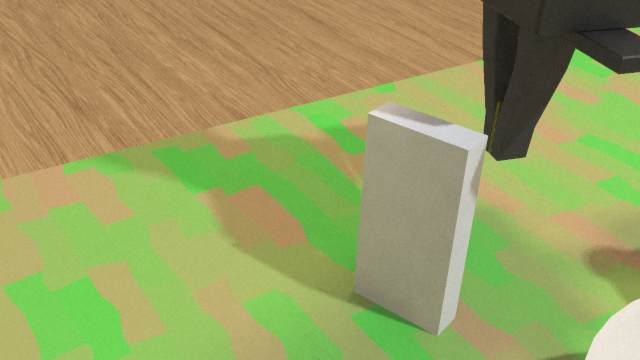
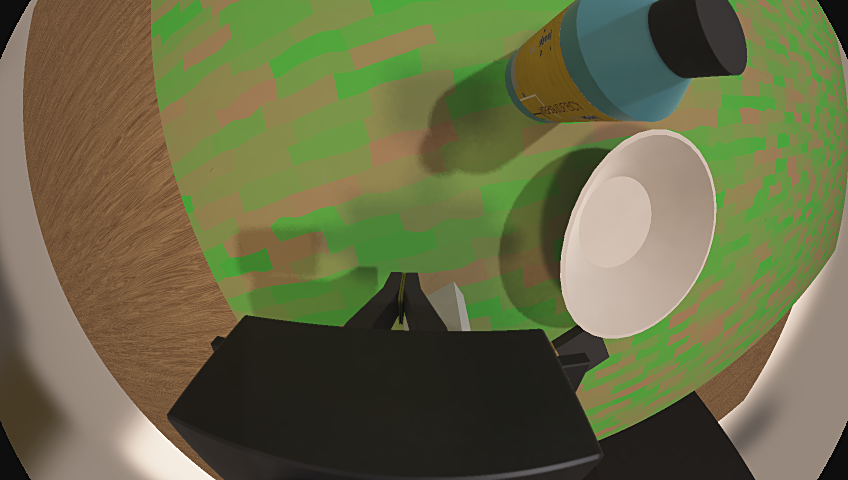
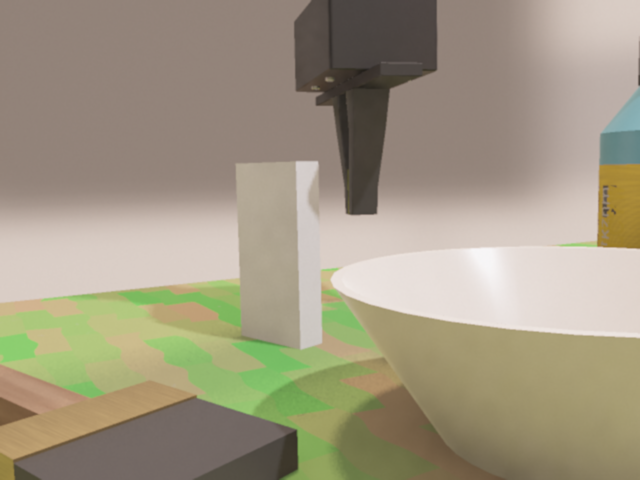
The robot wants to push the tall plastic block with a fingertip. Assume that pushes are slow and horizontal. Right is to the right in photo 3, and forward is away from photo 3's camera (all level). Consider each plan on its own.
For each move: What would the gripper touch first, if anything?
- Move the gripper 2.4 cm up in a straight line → Nothing
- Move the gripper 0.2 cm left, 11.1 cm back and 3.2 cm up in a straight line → Nothing
